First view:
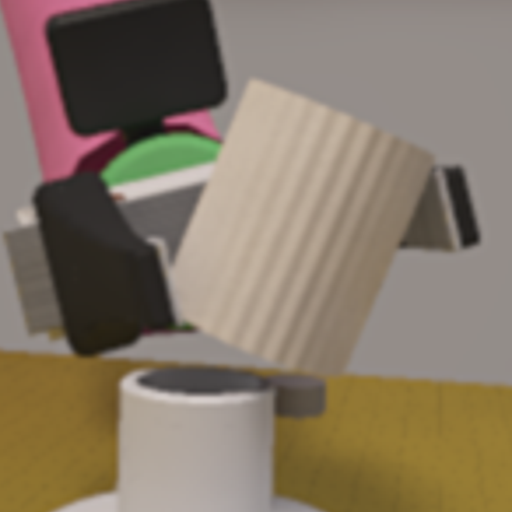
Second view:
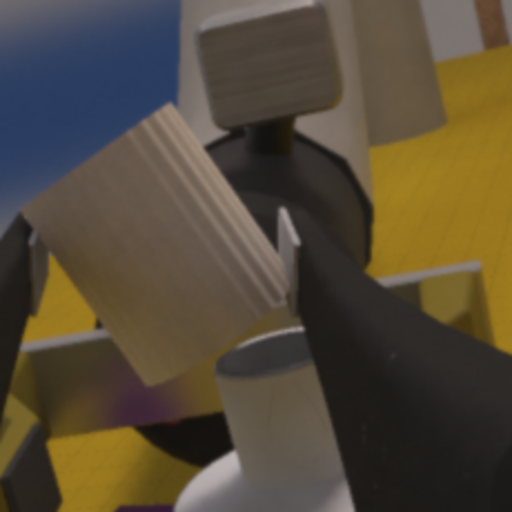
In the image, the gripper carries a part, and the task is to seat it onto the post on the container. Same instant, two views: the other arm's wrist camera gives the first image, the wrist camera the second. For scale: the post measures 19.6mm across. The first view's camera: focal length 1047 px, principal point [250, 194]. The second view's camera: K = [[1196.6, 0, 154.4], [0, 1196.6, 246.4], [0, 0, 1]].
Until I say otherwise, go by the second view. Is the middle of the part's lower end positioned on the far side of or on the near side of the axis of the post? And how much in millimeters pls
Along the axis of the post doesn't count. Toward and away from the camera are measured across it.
near side, 2.7 mm
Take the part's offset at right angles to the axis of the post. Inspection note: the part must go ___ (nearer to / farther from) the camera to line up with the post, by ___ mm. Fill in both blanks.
Farther from, 2.7 mm
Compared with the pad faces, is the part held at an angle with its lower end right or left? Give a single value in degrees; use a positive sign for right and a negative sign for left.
35
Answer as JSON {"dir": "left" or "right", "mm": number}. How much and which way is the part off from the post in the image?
{"dir": "left", "mm": 7.4}
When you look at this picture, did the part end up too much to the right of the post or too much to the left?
left
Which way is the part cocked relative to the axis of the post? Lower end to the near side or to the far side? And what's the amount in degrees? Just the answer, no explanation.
near side, 6°
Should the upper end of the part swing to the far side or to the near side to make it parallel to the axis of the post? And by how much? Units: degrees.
near side, 6°
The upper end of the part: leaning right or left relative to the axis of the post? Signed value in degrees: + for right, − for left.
-20
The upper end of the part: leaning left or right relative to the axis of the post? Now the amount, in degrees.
left, 20°
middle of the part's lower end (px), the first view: [252, 332]
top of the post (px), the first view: [198, 381]
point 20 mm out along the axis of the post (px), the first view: [203, 225]
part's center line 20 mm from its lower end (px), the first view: [312, 191]
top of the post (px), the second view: [277, 350]
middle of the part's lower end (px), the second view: [219, 331]
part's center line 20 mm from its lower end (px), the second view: [138, 216]
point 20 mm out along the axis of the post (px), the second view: [243, 219]
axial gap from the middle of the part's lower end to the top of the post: 5.9 mm
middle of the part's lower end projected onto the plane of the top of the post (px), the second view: [230, 369]
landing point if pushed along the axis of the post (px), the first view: [251, 376]
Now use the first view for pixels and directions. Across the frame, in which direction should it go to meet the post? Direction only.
left
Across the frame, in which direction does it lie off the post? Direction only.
right
